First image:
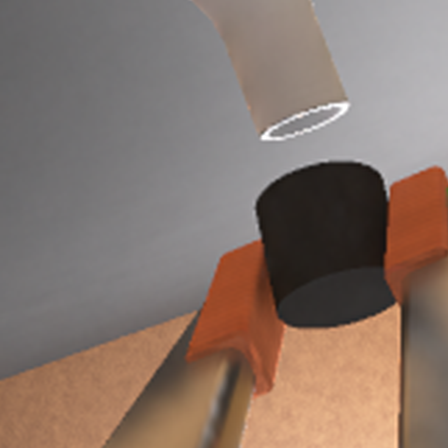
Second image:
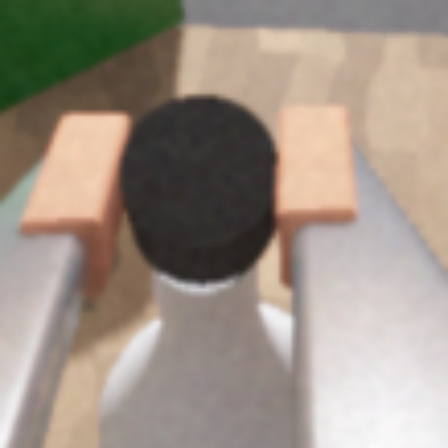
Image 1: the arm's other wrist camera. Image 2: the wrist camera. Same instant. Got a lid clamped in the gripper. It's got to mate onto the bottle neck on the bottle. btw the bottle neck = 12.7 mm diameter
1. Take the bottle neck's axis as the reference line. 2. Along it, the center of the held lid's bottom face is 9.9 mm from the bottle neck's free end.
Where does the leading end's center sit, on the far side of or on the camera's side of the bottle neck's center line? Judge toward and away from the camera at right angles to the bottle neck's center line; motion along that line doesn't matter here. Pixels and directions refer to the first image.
camera's side
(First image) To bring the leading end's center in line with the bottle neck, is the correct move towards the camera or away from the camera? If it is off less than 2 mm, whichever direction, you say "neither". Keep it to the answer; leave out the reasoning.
away
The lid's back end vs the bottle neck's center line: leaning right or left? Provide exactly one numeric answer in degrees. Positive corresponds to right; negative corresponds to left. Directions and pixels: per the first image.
-6.3
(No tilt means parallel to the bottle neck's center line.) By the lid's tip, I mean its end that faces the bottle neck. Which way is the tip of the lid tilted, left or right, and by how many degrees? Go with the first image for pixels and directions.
Right, 6.3 degrees
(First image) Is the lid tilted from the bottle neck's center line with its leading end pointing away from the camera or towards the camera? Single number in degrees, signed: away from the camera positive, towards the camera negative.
19.5
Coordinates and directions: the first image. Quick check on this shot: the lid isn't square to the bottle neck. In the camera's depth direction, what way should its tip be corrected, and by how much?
Toward the camera, 19.5°
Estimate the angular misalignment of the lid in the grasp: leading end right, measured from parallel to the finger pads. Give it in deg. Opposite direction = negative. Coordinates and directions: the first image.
2.2
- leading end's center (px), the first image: (319, 194)
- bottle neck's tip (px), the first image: (305, 122)
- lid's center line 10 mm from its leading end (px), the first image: (335, 263)
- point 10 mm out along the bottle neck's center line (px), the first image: (331, 193)
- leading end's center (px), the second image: (204, 214)
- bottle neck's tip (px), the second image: (203, 248)
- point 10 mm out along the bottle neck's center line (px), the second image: (196, 194)
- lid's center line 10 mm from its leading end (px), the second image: (201, 184)
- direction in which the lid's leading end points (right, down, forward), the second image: [-0.05, 0.47, 0.88]
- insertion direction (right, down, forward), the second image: [0.00, 0.75, 0.67]
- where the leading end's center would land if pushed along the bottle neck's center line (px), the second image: (210, 267)
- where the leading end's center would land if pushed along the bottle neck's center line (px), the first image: (293, 123)
